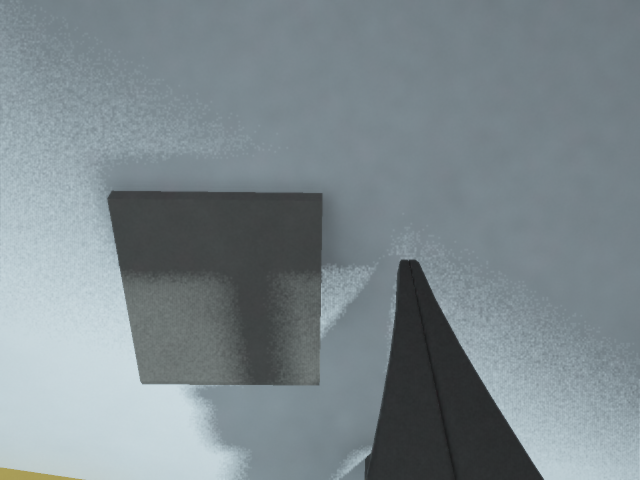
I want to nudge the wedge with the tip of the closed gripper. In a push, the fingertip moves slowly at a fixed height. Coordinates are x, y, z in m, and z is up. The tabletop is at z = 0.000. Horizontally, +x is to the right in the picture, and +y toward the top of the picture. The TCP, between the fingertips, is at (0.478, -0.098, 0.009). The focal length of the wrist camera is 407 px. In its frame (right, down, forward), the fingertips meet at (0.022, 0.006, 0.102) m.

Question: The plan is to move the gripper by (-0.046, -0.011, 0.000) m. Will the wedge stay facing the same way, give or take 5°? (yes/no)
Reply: no

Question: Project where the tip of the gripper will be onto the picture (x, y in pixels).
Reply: (231, 290)
